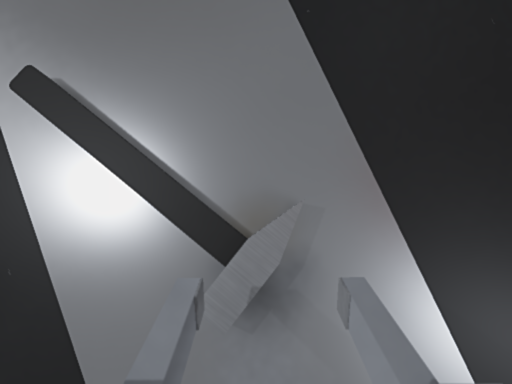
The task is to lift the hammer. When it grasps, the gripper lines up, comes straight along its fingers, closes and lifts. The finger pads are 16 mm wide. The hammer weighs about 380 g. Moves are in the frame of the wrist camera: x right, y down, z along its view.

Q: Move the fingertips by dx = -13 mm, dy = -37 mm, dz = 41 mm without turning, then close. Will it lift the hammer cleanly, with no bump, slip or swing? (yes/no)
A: no

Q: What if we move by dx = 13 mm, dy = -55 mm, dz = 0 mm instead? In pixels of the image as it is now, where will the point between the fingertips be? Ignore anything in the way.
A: (299, 173)

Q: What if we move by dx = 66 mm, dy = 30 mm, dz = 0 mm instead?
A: (415, 358)
